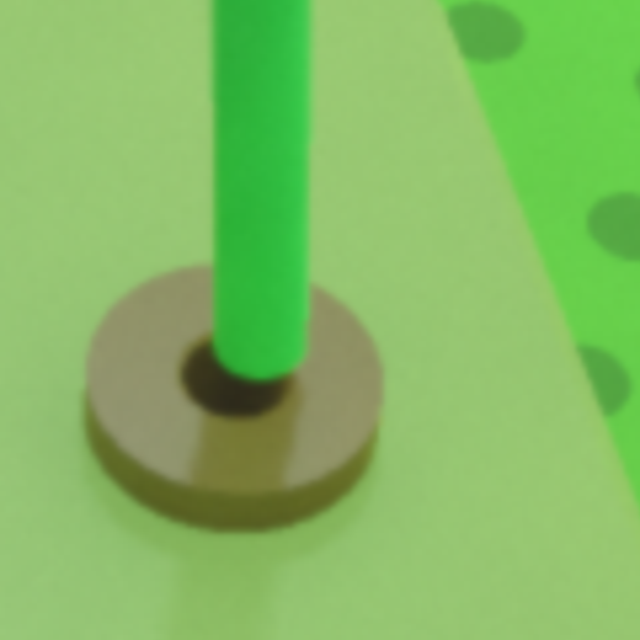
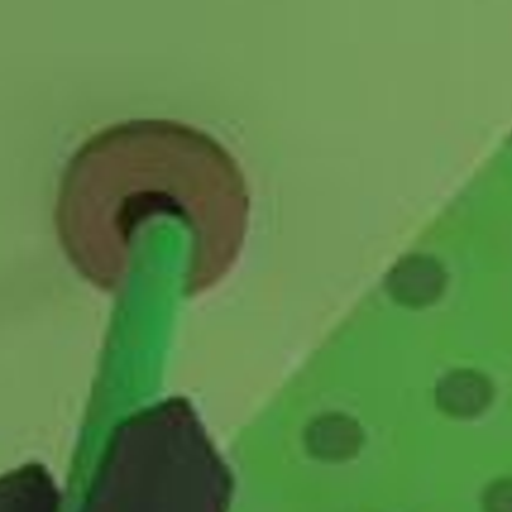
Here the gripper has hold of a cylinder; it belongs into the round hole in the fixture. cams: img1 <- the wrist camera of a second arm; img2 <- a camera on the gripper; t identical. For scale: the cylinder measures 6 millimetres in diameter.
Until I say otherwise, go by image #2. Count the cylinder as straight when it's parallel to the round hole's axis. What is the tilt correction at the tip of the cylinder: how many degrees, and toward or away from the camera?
4.8° toward the camera
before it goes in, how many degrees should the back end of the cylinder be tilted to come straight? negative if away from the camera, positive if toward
-4.8°
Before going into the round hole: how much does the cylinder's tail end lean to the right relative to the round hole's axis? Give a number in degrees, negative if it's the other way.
-1.7
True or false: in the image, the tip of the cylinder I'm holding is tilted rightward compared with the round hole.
True
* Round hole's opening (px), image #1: (235, 373)
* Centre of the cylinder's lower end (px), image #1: (261, 343)
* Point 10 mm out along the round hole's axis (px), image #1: (247, 270)
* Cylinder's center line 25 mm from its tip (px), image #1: (261, 54)
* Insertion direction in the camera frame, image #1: [-0.07, 0.74, 0.67]
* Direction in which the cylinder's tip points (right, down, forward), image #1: [0.01, 0.77, 0.64]
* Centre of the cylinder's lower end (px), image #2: (161, 240)
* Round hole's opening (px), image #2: (150, 221)
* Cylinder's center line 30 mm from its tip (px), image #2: (128, 379)
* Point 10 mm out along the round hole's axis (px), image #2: (142, 270)
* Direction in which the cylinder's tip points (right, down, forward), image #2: [-0.06, -0.32, 0.94]
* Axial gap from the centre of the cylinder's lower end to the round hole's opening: 0.0025 m
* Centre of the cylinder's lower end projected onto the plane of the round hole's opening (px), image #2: (163, 228)
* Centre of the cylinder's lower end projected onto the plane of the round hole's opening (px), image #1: (258, 369)
